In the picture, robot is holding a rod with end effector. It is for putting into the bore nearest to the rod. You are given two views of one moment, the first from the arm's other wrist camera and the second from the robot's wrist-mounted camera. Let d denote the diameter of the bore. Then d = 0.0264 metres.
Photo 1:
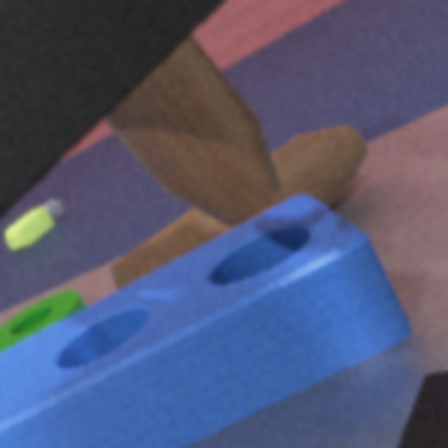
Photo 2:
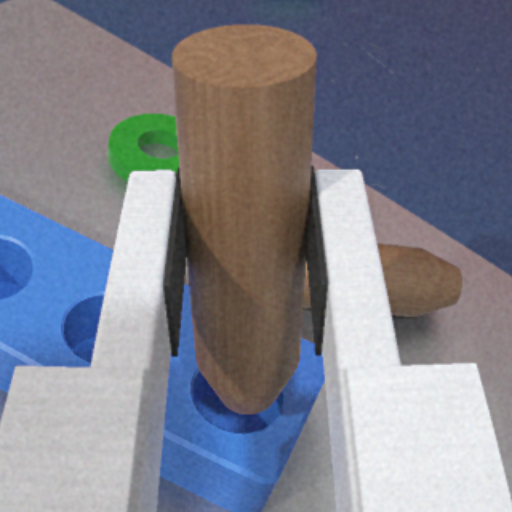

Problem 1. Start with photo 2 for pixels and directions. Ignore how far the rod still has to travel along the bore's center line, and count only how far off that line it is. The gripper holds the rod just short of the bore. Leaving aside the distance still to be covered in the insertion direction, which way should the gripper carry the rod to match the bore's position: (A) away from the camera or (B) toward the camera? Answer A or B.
A
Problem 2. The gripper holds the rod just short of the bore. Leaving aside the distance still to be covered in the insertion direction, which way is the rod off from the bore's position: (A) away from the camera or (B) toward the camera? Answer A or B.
B
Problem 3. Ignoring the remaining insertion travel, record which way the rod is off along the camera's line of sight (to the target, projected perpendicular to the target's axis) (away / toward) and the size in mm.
Toward, 8 mm
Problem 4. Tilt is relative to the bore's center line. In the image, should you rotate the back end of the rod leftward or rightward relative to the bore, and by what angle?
Rightward, 12°
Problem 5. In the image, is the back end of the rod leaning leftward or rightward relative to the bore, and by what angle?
Leftward, 12°
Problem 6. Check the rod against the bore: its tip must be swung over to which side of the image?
Left
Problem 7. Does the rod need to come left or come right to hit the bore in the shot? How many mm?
Left, 2 mm
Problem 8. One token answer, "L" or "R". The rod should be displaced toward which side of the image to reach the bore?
L
